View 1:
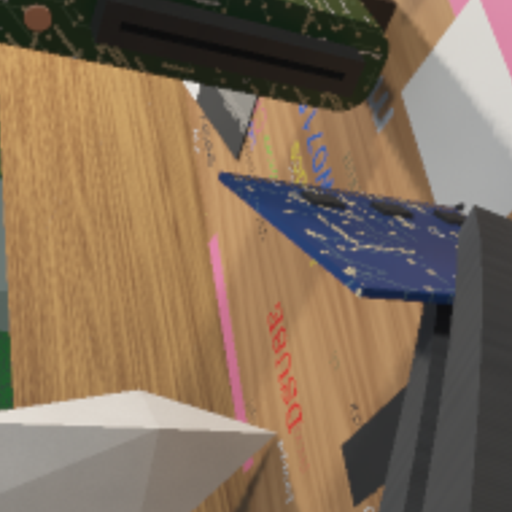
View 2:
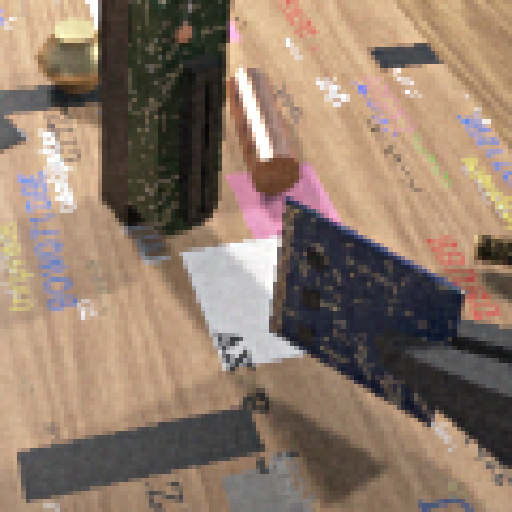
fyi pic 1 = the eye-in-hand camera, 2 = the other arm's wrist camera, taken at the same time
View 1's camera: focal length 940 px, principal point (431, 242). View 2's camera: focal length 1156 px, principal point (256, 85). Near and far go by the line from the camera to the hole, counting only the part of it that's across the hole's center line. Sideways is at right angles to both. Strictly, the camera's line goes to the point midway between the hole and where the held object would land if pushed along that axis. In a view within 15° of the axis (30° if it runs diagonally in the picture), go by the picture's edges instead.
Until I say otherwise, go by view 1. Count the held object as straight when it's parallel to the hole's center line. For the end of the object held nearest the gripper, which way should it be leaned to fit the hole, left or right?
left

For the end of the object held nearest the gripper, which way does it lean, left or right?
right

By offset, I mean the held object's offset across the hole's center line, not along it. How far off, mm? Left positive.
-4.9 mm

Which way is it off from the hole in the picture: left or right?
Right

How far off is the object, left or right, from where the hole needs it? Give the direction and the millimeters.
4.9 mm right

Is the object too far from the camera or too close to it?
Too far from the camera, by 9.8 mm.

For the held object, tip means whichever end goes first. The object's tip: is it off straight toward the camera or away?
Away, by 13°.
